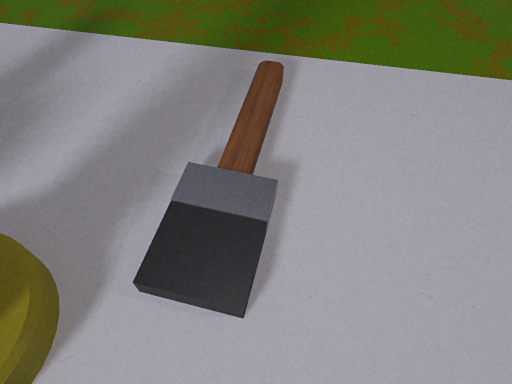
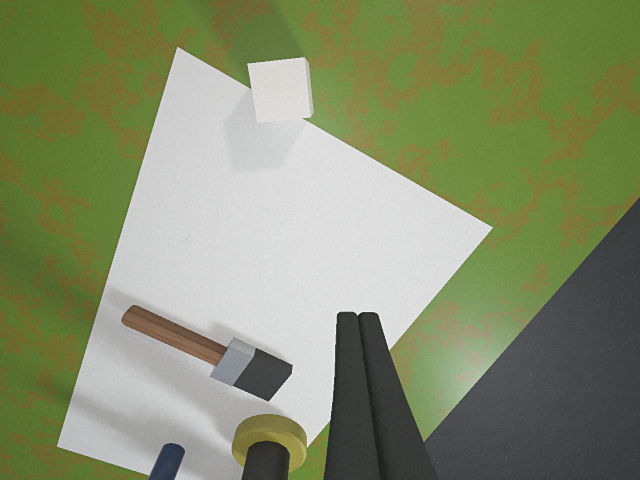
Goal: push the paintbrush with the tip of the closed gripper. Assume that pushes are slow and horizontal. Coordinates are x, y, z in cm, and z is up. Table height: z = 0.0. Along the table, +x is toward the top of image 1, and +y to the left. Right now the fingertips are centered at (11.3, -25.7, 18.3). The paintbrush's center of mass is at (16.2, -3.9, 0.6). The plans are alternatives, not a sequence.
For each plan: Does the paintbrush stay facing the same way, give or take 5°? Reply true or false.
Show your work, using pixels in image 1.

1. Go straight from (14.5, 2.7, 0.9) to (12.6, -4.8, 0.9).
Center of mass: (231, 181)
Path: (102, 205) to (245, 238)
Looking along the push, its line passes 3.3 cm right of the center of mass.
Pushing on the right turns it counterclockwise.
Answer: false

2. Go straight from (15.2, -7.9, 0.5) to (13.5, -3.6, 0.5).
Center of mass: (231, 181)
Path: (304, 198) to (223, 225)
Looking along the push, its line passes 2.4 cm left of the center of mass.
Pushing on the left turns it clockwise.
Answer: false

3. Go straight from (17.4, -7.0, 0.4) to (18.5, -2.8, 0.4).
Center of mass: (231, 181)
Path: (286, 168) to (214, 153)
Looking along the push, its line passes 1.9 cm right of the center of mass.
Pushing on the right turns it counterclockwise.
Answer: false

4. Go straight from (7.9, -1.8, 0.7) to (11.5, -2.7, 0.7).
Center of mass: (231, 181)
Path: (174, 339) to (202, 260)
The line of the push goes through the center of mass.
That leaves almost no lever to turn it.
Answer: true

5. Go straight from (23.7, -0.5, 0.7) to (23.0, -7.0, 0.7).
Center of mass: (231, 181)
Path: (185, 92) to (281, 99)
Looking along the push, its line passes 7.0 cm left of the center of mass.
Pushing on the left turns it clockwise.
Answer: false

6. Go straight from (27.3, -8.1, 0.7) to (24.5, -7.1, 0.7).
Center of mass: (231, 181)
Path: (294, 61) to (282, 85)
Looking along the push, its line passes 0.3 cm left of the center of mass.
That leaves almost no lever to turn it.
Answer: true
